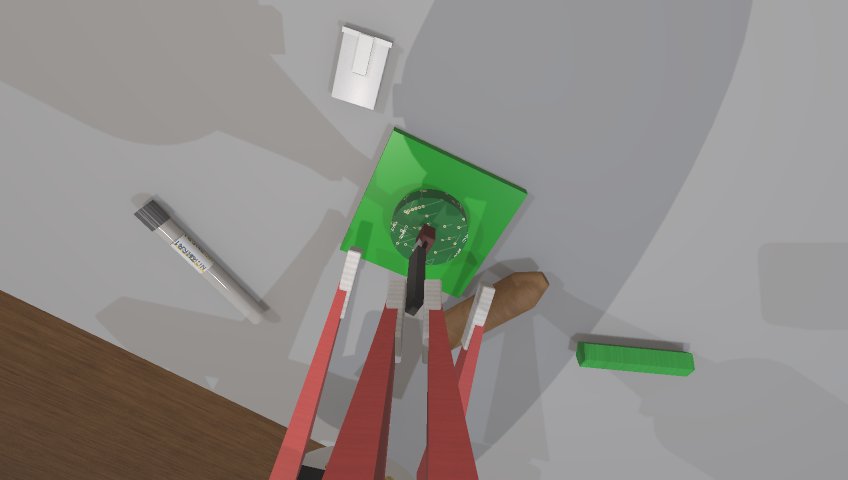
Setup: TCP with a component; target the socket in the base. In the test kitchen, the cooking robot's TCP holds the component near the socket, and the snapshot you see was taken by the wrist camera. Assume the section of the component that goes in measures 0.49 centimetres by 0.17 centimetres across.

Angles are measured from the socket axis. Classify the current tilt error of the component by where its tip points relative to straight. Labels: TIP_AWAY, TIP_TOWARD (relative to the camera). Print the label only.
TIP_AWAY
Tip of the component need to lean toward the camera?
Yes
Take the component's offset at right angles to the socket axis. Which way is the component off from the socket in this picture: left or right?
left
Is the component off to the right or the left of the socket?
It's off to the left.
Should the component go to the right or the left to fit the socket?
It should go to the right.
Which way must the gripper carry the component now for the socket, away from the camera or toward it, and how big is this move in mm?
Away from the camera, 1 mm.
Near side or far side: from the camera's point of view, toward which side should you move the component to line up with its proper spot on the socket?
Far side
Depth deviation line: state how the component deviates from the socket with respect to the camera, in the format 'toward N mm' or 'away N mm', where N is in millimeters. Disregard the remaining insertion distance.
toward 1 mm
